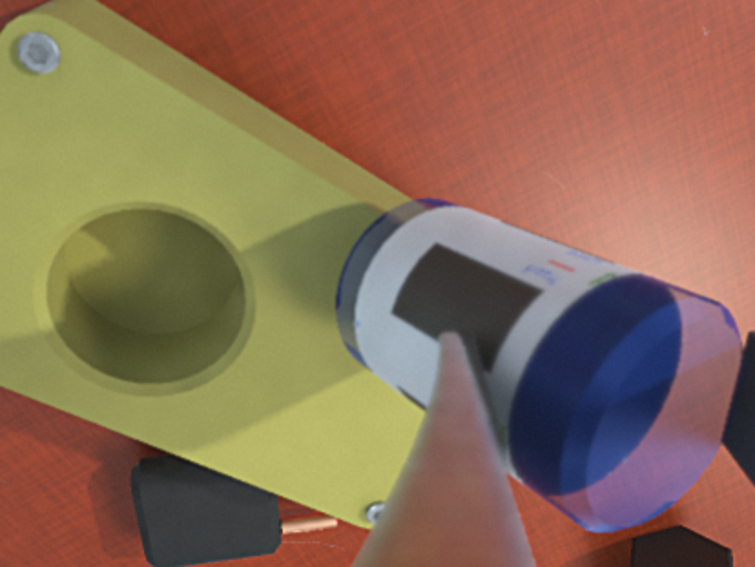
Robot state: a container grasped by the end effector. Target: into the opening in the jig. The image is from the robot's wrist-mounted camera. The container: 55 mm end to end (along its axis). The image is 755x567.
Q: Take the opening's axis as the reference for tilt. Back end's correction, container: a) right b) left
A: b
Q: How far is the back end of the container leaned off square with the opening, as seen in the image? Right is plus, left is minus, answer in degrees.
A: 22°
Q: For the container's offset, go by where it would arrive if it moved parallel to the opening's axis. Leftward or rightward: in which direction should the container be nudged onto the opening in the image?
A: Leftward
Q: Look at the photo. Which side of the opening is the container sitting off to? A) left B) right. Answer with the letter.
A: B
